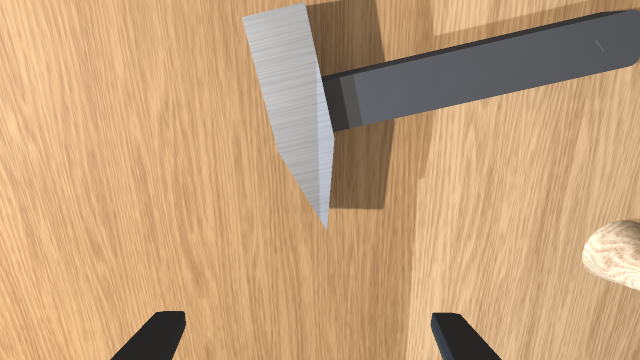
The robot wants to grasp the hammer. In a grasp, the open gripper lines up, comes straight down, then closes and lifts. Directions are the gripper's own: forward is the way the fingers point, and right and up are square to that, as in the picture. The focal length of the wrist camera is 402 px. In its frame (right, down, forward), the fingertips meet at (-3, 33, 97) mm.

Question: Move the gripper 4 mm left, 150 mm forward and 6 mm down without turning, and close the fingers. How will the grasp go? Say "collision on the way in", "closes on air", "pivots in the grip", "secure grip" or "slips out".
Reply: pivots in the grip

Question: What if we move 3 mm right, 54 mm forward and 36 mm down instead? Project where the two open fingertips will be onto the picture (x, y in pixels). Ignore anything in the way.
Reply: (243, 300) and (391, 301)

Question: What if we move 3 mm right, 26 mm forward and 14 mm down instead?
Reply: (225, 297) and (414, 298)

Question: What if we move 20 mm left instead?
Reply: (100, 317) and (348, 318)
